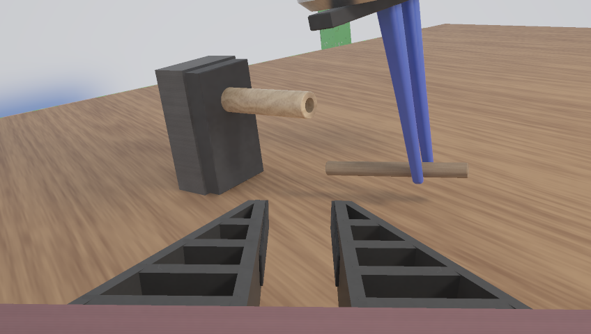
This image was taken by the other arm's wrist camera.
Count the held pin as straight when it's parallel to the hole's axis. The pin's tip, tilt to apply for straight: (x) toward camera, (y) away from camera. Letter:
y
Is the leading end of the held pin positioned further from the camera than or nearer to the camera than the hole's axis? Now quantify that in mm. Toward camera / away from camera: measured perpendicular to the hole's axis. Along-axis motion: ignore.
Further, 15.8 mm
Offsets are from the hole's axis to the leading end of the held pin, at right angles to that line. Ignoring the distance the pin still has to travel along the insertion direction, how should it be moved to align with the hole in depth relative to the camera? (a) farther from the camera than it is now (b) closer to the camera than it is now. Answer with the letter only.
b
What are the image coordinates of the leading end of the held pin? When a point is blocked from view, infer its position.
(327, 168)
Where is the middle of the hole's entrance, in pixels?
(309, 105)
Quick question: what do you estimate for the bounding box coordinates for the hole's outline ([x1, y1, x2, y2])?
[305, 97, 314, 112]
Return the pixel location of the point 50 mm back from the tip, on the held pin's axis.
(419, 169)
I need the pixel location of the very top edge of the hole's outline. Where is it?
(310, 97)
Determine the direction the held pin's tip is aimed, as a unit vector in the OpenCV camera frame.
[-0.93, -0.01, 0.37]
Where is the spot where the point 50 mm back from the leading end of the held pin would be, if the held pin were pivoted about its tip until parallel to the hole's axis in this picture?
(410, 181)
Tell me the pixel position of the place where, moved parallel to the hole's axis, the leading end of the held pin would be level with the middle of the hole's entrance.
(319, 166)
